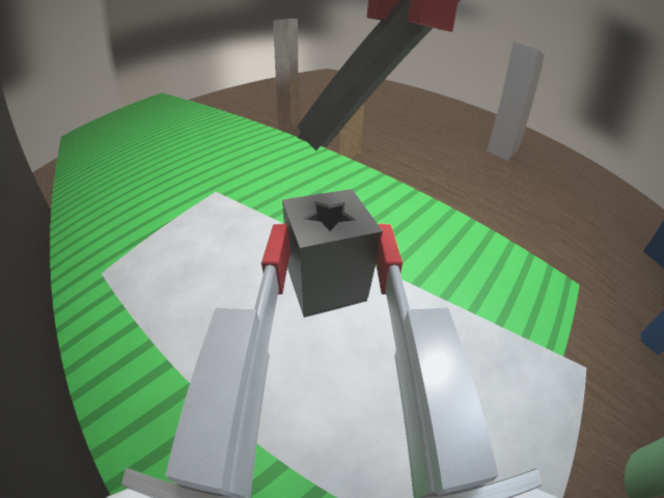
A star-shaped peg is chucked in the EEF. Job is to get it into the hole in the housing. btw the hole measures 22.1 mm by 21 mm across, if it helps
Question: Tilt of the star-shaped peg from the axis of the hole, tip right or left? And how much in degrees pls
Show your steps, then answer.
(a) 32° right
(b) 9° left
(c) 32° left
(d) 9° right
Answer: Tip at [310, 139]
50 mm back along its center line: [370, 64]
If it were straight, that would be at [311, 43]
The difference has a component of 59.6 px right
At about 2.22 px/mm, that's 59.6 / 2.22 = 26.8 mm
Its tail end leans asin(26.8 / 50) = 32° that way, so its tip points left
Final answer: c
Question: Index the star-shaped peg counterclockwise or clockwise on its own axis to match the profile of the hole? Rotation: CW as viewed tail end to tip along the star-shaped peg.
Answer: Clockwise
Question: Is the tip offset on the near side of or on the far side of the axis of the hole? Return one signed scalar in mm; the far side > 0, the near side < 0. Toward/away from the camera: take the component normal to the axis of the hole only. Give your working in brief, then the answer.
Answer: Tip at [310, 139], hole at [329, 214]
Gap along the axis ≈ 25.5 mm
Pushed straight in, it lands at [310, 181]
Its miss has a component of 32.6 px to the far side
Scale that way ≈ 1.05 px/mm
Offset = 32.6 / 1.05 = 31.0 mm
Final answer: 31.0
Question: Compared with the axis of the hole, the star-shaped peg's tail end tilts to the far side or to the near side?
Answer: Near side
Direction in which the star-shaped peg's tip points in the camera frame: [-0.57, 0.52, 0.63]
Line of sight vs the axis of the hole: 53°
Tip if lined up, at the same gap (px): [331, 166]
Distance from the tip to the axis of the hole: 32.9 mm
